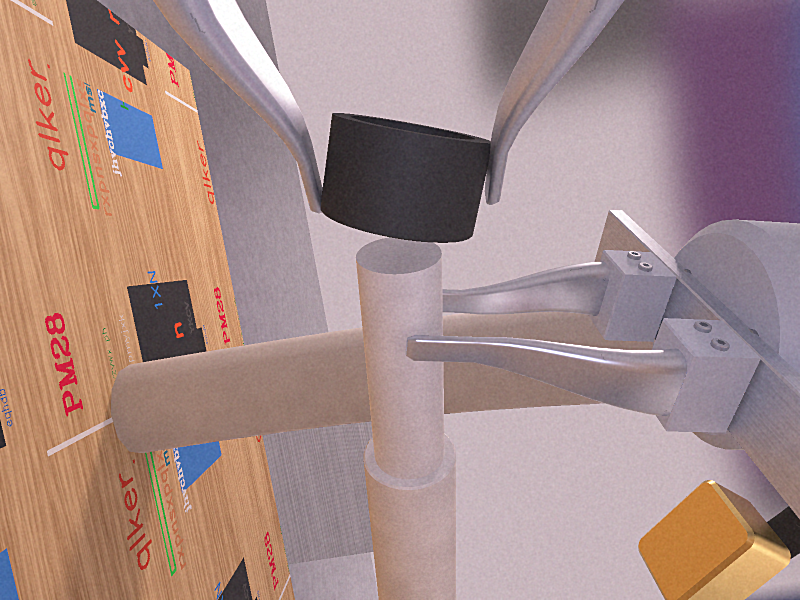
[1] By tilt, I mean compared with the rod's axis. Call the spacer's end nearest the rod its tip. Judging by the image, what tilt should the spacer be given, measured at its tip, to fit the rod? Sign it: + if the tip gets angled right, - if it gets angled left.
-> 13°
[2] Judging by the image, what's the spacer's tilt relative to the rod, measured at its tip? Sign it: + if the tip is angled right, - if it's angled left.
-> -13°
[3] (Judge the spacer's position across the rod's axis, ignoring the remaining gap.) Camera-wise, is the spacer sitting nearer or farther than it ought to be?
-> nearer
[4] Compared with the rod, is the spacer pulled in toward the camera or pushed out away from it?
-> Pulled in
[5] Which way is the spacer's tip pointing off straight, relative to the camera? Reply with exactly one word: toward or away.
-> toward
